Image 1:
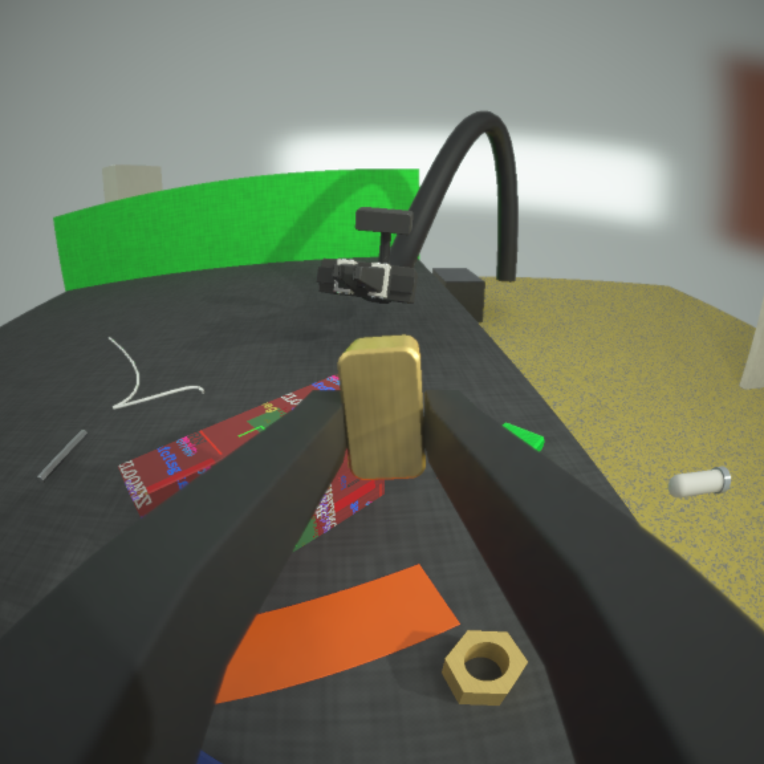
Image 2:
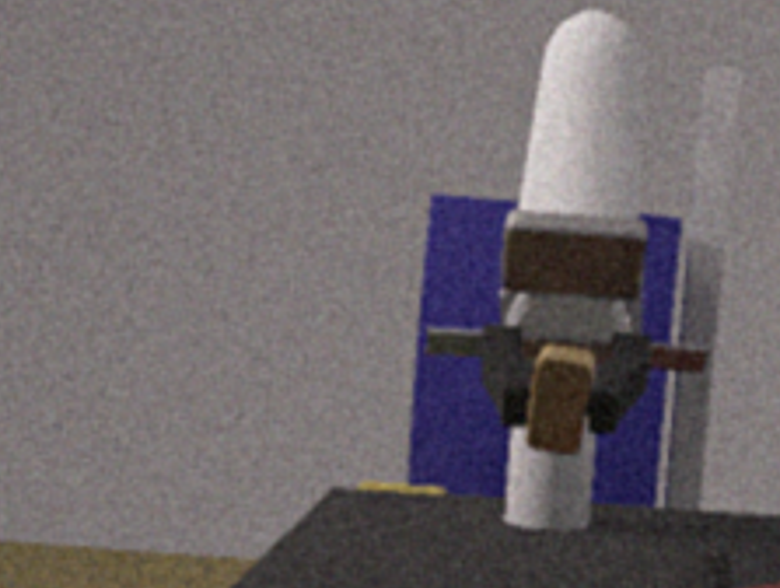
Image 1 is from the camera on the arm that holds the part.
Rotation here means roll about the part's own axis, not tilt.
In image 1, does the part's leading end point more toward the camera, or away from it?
Away

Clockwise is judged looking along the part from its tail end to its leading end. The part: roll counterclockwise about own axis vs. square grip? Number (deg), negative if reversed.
+5

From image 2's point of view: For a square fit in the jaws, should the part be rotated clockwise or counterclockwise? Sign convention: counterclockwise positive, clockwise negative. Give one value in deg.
+5
